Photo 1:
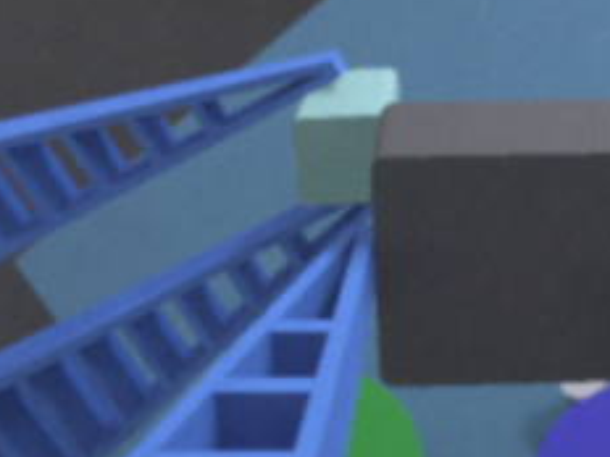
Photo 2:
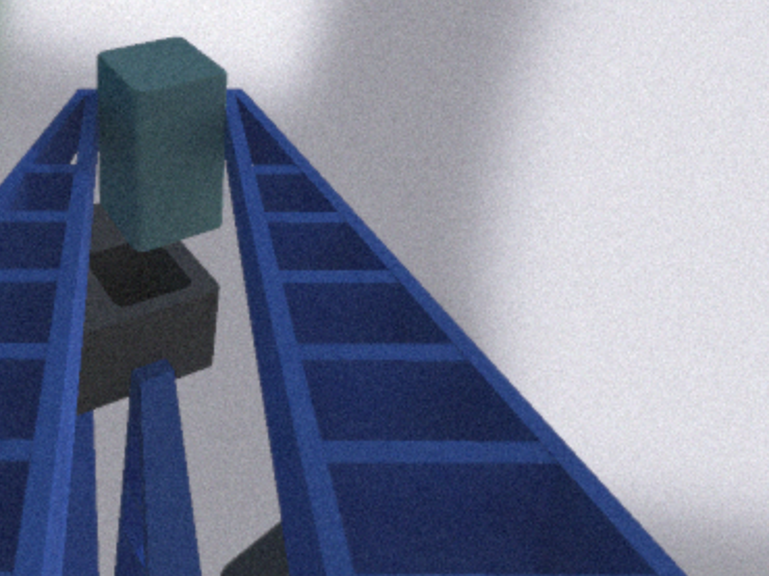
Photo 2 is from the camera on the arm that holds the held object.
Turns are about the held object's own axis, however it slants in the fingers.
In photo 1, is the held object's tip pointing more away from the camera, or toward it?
toward
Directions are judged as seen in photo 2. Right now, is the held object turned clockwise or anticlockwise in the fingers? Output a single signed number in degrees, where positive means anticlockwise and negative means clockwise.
26
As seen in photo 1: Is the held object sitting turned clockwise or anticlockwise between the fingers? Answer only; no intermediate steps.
clockwise
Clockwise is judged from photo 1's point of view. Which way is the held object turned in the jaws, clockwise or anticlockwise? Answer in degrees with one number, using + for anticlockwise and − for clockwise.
-26
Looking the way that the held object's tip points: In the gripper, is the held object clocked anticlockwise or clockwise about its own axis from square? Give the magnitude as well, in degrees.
26° anticlockwise
